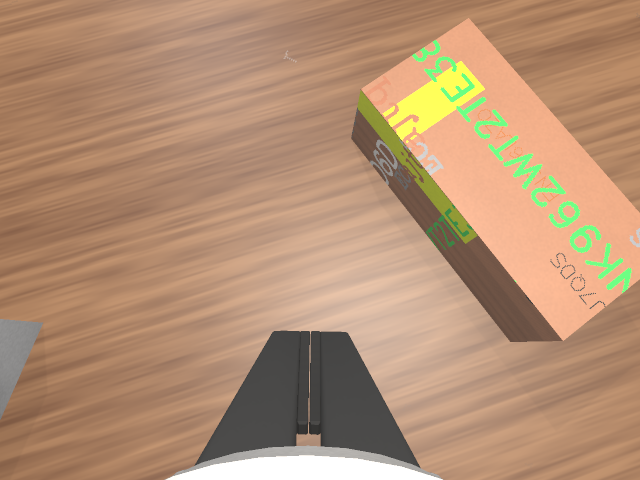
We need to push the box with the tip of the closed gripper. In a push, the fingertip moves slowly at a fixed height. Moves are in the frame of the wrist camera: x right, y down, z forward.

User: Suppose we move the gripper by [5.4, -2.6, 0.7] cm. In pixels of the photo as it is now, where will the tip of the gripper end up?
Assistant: [515, 230]

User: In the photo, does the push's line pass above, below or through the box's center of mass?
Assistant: Below it

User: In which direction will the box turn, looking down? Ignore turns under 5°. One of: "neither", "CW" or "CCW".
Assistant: CCW
